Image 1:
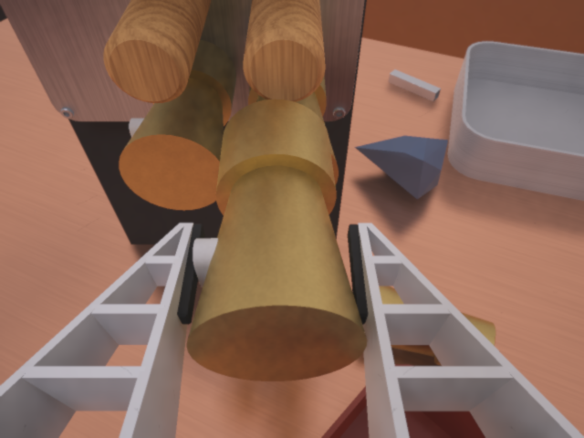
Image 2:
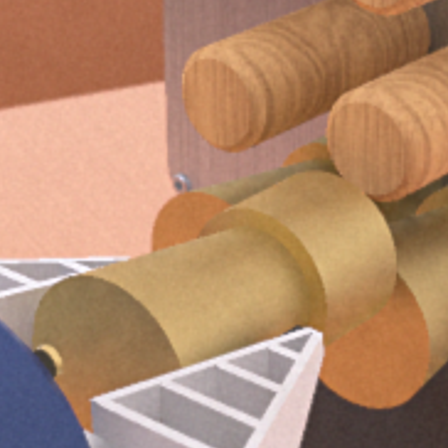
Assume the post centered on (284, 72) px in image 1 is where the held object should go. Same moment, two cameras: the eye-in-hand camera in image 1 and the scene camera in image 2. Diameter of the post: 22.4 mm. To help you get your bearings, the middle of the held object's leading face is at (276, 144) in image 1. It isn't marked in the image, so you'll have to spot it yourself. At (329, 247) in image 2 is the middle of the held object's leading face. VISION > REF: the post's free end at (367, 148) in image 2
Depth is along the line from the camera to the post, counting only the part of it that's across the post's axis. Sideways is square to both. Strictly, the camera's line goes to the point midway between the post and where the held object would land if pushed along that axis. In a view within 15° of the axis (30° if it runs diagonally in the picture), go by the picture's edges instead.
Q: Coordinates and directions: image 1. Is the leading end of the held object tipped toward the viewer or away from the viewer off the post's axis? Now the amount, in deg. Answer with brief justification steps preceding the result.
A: If it were straight, the held object would be seen about 40° from end-on
It's seen about 39° from end-on
Its rear end leans 40 - 39 = 1° toward the viewer, so its leading end points away from the viewer
So: Away, 1 degree
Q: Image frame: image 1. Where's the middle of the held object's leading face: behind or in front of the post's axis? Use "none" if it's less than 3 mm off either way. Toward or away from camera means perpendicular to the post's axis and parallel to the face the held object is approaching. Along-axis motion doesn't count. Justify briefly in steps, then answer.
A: Image 1: leading end at (276, 144), post at (284, 72)
Image 2: leading end at (329, 247), post at (367, 148)
Let g be the gap along the axis, d the offset away from image 1's camera, and s the offset to the right in image 1
s ≈ -1.5 mm
In image 1 it looks 19.8 mm out along the axis: 0.52 g + 0.86 d + 0.01 s = 19.8
In image 2 it looks 13.6 mm across the axis (down is positive): 0.78 d + 0.63 s = 13.6
Solving: g = 7.3 mm, d = 18.6 mm
So: Behind
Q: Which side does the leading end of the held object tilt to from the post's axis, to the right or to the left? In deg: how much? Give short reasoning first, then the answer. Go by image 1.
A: Leading end at (276, 144)
50 mm back along its center line: (277, 294)
If it were straight, that would be at (269, 296)
The difference has a component of 7.6 px to the right
At about 4.66 px/mm, that's 7.6 / 4.66 = 1.6 mm
Its rear end leans asin(1.6 / 50) = 2° that way, so its leading end points to the left
So: Left, 2 degrees
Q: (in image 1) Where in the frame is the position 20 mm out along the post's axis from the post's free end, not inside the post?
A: (282, 118)
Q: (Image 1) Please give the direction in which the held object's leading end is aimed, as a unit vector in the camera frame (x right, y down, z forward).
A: [-0.03, -0.76, 0.65]
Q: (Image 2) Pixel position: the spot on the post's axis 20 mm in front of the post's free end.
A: (300, 182)
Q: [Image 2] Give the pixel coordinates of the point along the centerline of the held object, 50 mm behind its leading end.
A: (157, 346)
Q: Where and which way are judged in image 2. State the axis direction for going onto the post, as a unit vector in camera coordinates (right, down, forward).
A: [0.66, -0.33, 0.67]
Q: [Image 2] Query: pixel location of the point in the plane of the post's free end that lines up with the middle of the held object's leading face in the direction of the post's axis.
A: (353, 234)
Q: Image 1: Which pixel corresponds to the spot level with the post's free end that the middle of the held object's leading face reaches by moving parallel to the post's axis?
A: (276, 127)
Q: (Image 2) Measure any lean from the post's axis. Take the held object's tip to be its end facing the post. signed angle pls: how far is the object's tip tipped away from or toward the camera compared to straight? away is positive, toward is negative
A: +2°
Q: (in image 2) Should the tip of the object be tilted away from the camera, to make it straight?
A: No
